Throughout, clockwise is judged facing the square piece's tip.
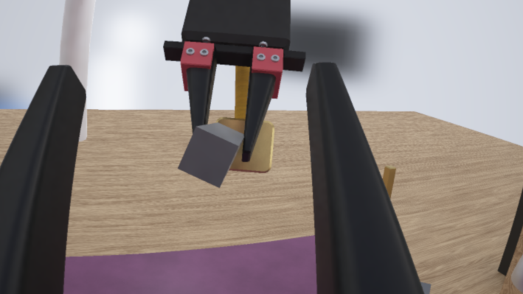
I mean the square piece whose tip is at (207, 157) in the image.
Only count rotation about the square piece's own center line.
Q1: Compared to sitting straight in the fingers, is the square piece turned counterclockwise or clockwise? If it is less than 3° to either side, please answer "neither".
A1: clockwise
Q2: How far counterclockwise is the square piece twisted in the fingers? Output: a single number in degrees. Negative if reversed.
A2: -19
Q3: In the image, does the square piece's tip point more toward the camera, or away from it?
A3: toward
